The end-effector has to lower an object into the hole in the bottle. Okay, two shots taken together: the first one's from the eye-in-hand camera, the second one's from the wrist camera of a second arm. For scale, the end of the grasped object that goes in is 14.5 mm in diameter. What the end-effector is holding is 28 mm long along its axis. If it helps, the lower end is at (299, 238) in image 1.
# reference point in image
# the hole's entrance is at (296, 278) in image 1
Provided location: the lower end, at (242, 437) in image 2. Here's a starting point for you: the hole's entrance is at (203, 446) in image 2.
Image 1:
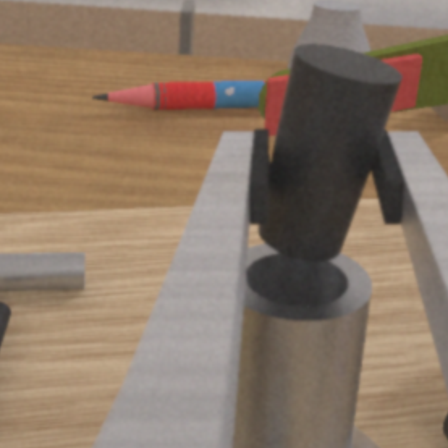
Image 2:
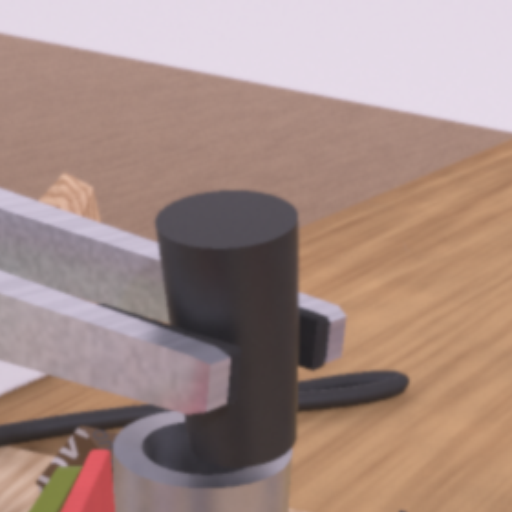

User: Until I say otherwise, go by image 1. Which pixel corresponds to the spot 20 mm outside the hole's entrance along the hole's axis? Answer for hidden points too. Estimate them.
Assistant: (308, 150)
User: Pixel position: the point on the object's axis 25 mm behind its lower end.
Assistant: (342, 83)
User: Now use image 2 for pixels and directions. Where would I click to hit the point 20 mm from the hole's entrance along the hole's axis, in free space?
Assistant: (207, 292)
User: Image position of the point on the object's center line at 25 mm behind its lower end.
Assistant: (228, 244)
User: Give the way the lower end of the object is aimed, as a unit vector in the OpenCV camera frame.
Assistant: [0.01, 0.81, 0.58]
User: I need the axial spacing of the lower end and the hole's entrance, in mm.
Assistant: 3.3 mm
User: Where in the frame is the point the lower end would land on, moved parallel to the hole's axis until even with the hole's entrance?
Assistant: (241, 461)
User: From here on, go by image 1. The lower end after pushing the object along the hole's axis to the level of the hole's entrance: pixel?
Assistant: (297, 257)
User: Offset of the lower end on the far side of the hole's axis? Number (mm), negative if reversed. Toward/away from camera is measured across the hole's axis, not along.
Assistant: 6.0
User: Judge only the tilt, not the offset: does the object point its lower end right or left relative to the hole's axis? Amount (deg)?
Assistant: Left, 9°
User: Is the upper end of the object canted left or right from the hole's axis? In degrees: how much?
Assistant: Right, 9°
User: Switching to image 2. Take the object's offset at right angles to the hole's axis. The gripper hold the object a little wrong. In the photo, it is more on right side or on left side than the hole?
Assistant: Right side
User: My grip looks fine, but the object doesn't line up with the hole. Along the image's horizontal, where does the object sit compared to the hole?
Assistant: To the right of it.
